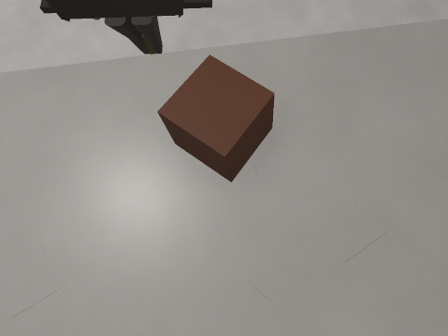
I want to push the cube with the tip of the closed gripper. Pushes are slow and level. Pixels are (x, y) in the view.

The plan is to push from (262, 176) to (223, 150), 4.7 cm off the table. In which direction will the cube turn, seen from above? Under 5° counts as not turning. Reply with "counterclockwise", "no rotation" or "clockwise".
clockwise
